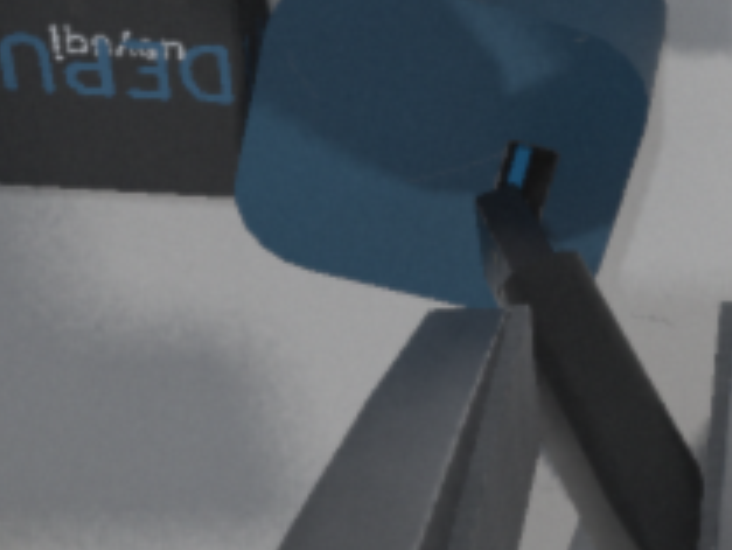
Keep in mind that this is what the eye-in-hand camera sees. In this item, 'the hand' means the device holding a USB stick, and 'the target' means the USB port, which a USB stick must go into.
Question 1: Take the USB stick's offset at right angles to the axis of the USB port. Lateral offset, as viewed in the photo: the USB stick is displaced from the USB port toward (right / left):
Left
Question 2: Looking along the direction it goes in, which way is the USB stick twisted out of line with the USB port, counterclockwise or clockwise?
It's twisted 18° counterclockwise out of line.
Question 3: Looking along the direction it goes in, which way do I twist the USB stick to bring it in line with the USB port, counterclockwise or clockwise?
Twist it 18° clockwise.
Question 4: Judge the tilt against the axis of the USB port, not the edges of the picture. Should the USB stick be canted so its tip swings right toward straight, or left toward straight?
Right
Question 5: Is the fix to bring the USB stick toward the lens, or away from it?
Toward the lens, 1 mm.
